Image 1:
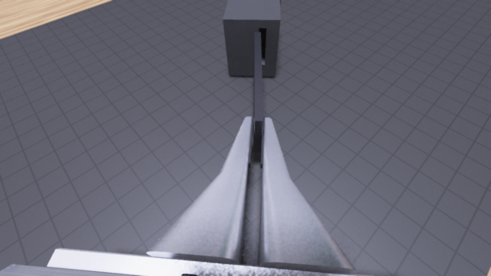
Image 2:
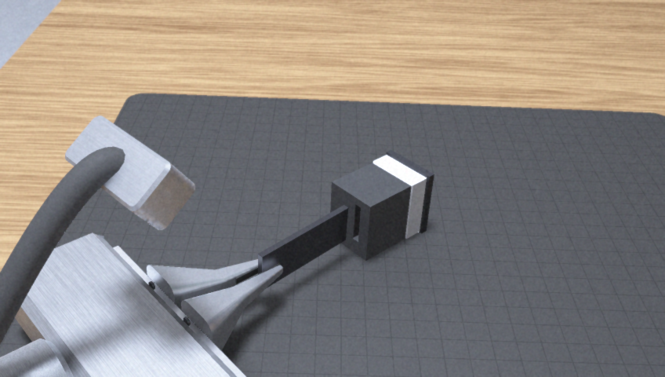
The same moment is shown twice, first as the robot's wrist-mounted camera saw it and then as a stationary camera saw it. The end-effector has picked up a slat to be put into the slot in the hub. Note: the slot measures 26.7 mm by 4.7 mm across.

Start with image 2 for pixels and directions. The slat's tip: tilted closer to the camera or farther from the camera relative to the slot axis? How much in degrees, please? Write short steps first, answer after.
If it were straight, the slat would be seen about 55° from end-on
It's seen about 53° from end-on
Its back end leans 55 - 53 = 2° closer to the camera, so its tip points farther from the camera
=> 2° farther

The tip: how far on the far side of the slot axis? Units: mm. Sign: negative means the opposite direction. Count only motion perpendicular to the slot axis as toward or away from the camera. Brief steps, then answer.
Image 2: tip at (345, 222), slot at (356, 223)
Image 1: tip at (256, 50), slot at (262, 47)
Let g be the gap along the axis, d the offset away from image 2's camera, and s the offset downward in image 2
s ≈ -3.7 mm
In image 2 it looks 6.3 mm out along the axis: 0.82 g + 0.58 d = 6.3
In image 1 it looks -3.3 mm across the axis (right is positive): -0.66 d + 0.75 s = -3.3
Solving: g = 7.1 mm, d = 0.8 mm
=> 0.8

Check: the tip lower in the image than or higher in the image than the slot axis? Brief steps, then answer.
Tip at (345, 222), slot at (356, 223)
Gap along the axis ≈ 7.2 mm
Pushed straight in, it lands at (353, 218)
Its miss has a component of 5.9 px up in the image
Scale that way ≈ 1.56 px/mm
Offset = 5.9 / 1.56 = 3.8 mm
=> Higher

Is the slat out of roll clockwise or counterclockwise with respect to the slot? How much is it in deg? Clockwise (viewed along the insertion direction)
1° clockwise
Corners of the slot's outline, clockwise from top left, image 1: (259, 28), (266, 28), (264, 64), (258, 64)
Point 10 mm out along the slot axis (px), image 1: (261, 56)
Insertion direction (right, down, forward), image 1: [0.08, -0.81, 0.59]
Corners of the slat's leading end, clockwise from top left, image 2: (344, 204), (348, 207), (346, 239), (341, 237)
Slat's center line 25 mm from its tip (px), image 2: (316, 239)
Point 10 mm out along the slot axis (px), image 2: (345, 229)
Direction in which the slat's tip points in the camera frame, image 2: [0.70, -0.38, 0.60]
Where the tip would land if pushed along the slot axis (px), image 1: (257, 44)

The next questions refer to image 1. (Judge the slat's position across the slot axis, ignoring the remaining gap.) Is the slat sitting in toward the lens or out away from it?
in
